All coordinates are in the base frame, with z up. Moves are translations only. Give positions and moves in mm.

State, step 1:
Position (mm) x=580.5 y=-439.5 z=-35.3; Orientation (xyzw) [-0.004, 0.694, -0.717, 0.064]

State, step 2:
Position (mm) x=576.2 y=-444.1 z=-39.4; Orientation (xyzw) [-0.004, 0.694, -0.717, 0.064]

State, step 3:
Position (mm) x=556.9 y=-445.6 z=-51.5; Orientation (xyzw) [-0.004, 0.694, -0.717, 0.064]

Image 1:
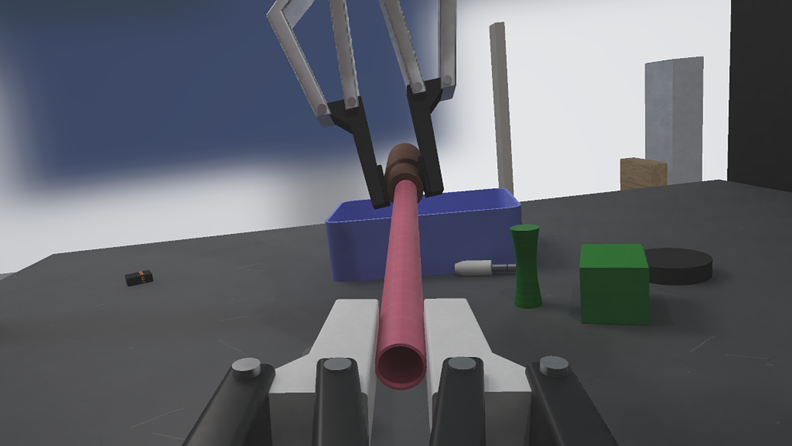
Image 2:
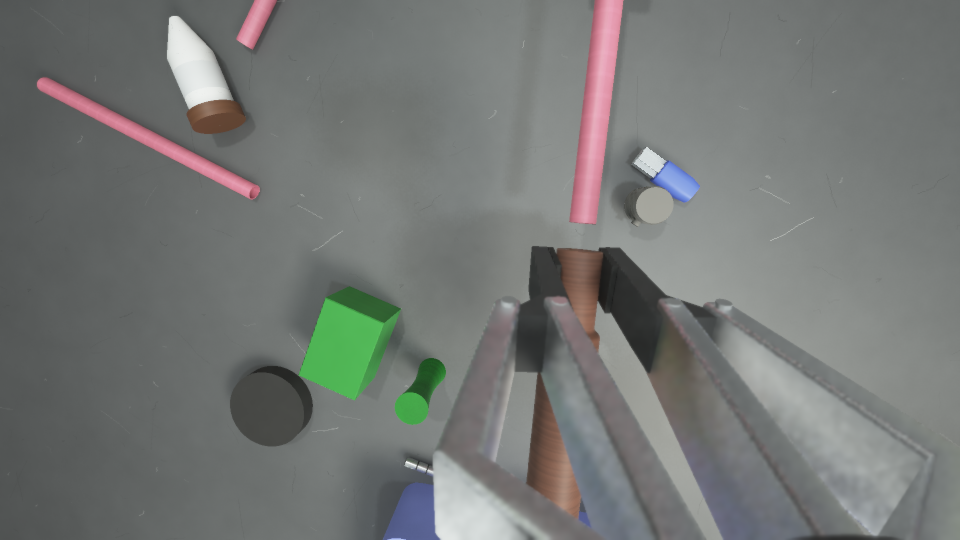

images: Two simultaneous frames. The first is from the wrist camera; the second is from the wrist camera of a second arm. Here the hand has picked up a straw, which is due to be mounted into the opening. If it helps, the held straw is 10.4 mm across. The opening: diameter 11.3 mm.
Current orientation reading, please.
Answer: [-0.004, 0.694, -0.717, 0.064]
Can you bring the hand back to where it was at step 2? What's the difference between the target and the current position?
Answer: x=19.3 y=1.5 z=12.1
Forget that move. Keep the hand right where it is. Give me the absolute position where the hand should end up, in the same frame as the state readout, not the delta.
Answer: x=556.9 y=-445.6 z=-51.5
